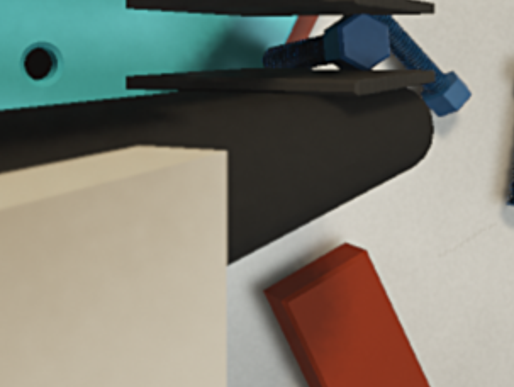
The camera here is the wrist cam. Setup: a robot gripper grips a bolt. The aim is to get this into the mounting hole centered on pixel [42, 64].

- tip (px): [275, 60]
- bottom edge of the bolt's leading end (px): [275, 75]
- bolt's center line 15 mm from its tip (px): [328, 49]
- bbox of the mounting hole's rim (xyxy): [25, 46, 58, 81]
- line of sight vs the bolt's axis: 25.4°
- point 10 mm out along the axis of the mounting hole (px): [60, 65]

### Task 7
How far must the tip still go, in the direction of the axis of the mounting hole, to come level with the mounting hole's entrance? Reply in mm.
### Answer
Can't tell exactly from nearly end-on: roughly 0 to 9 mm. A side view would help.
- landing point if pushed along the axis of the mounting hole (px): [268, 60]

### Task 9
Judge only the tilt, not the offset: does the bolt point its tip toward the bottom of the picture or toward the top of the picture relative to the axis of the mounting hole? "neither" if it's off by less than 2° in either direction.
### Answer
down

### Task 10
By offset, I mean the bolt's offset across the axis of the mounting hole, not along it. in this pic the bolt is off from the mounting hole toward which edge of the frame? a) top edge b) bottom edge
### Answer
a

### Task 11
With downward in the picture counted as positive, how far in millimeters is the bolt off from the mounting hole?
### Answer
-2.2 mm

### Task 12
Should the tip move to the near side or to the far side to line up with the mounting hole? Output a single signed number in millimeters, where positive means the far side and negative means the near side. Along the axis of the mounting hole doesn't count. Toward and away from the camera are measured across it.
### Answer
-32.0

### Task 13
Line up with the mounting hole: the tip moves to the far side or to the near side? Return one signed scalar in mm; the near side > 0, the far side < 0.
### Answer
+32.0
